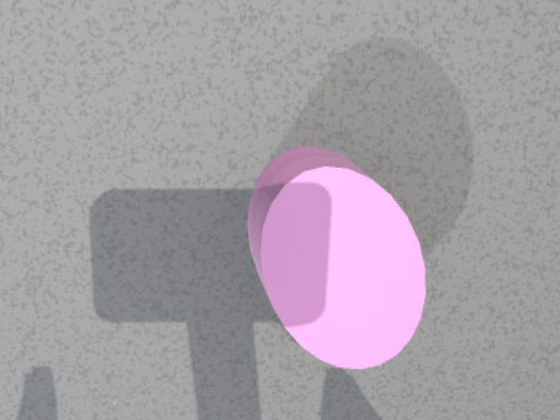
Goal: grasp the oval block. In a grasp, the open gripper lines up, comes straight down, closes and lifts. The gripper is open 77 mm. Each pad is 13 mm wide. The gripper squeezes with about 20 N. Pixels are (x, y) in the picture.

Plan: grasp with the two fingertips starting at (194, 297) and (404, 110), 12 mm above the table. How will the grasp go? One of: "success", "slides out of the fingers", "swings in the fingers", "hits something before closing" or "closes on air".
success
